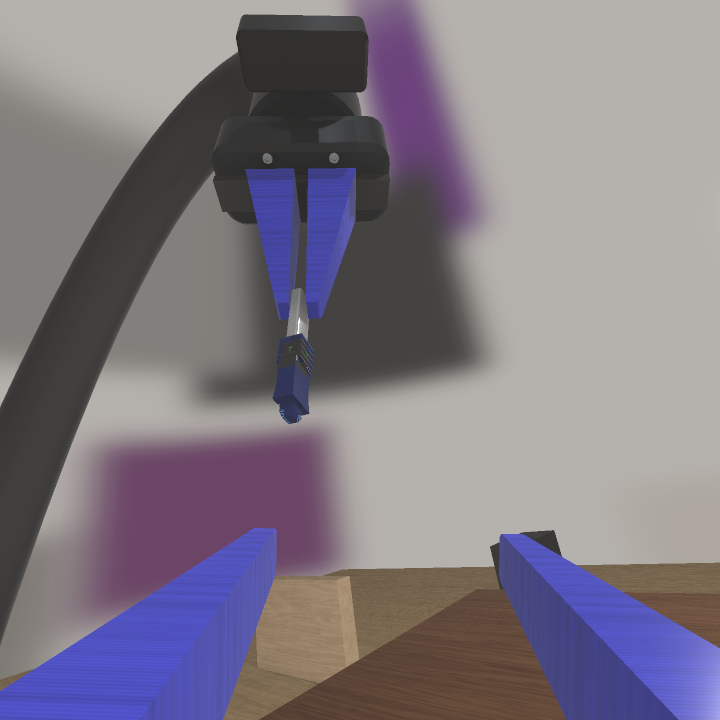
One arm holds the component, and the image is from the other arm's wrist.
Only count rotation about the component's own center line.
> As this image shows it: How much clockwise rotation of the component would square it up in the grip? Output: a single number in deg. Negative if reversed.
19
